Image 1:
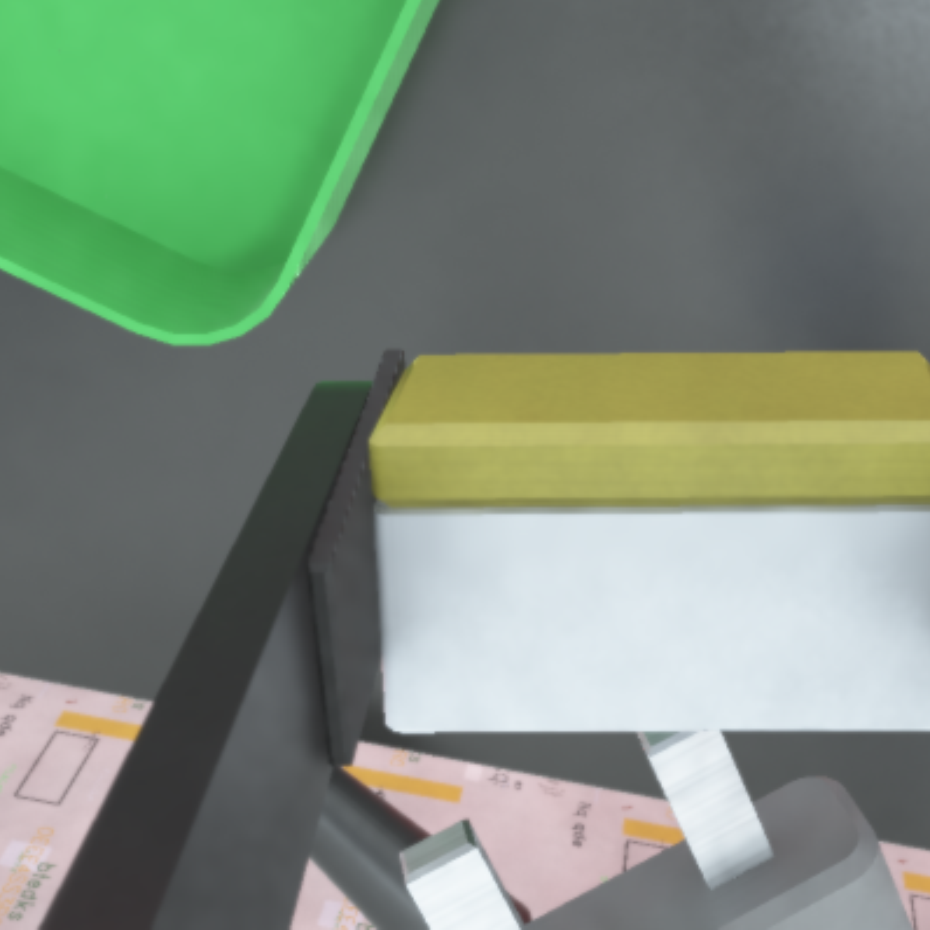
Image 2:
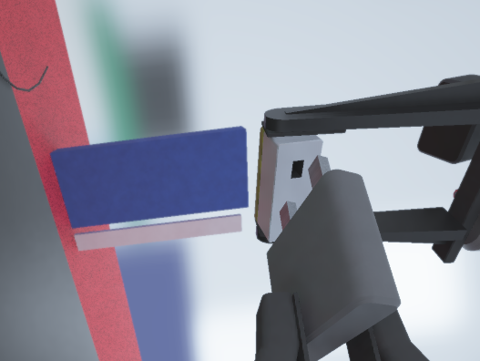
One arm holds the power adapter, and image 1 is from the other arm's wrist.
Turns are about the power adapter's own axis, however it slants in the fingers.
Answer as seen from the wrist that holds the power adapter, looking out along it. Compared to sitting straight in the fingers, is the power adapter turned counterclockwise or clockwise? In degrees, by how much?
clockwise, 16 deg
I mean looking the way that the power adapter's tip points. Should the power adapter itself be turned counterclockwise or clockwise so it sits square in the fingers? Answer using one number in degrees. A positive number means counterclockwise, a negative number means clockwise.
16
